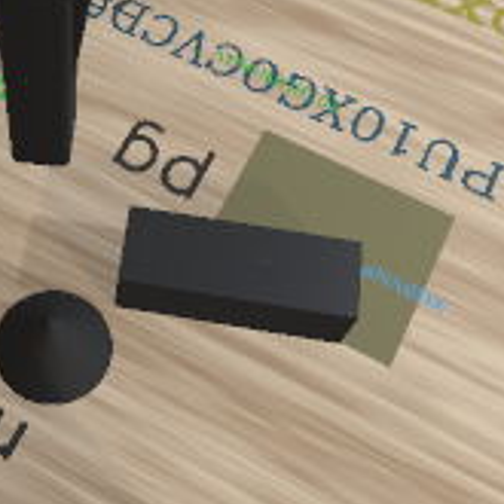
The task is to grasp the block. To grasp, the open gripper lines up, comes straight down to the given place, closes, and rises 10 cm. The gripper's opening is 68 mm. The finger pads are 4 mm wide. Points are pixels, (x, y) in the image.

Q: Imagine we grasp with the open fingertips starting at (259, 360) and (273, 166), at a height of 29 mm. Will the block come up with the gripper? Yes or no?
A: No
